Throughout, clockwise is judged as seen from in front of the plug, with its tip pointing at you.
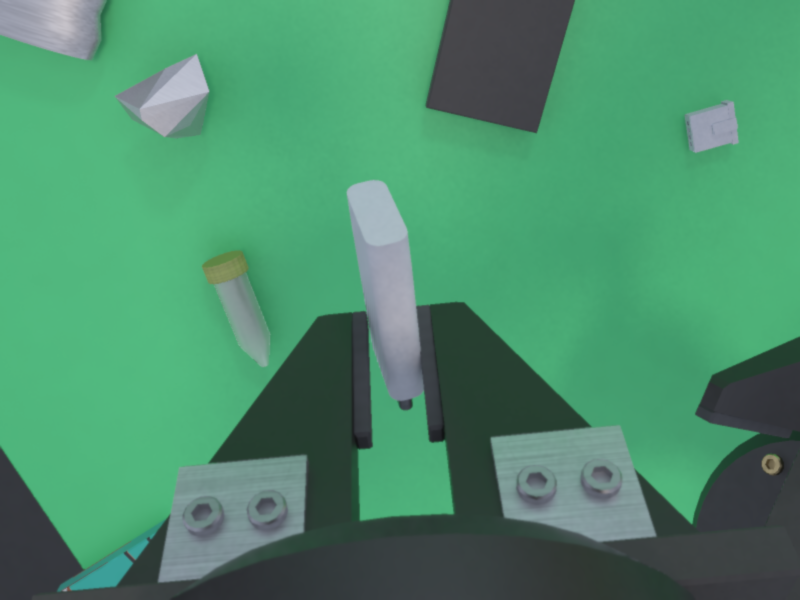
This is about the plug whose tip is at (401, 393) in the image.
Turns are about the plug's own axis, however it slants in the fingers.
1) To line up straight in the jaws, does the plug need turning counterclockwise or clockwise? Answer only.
Counterclockwise
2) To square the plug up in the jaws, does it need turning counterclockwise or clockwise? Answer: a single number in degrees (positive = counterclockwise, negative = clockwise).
+12
